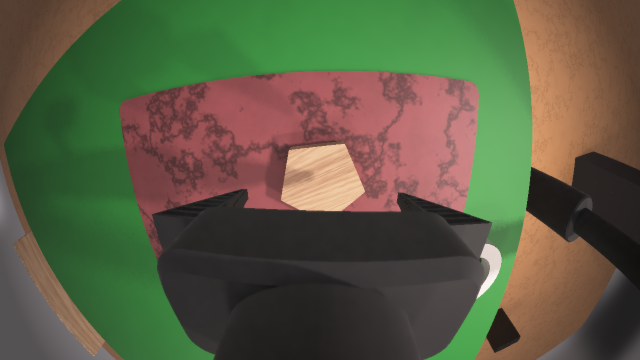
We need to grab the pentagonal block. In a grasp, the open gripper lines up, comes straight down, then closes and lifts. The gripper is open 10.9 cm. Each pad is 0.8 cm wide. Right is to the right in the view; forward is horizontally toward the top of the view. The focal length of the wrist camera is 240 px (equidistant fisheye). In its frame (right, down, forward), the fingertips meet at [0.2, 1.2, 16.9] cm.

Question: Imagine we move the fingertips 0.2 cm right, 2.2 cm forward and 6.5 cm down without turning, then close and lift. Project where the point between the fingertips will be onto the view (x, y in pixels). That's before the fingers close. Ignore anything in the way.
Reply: [325, 147]

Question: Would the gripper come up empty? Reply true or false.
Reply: false

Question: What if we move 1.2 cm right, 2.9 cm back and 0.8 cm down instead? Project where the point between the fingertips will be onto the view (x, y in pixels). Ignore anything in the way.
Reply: [337, 225]

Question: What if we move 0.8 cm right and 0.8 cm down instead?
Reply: [334, 192]

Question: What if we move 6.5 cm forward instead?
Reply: [322, 102]

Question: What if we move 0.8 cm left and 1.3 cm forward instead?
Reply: [310, 179]
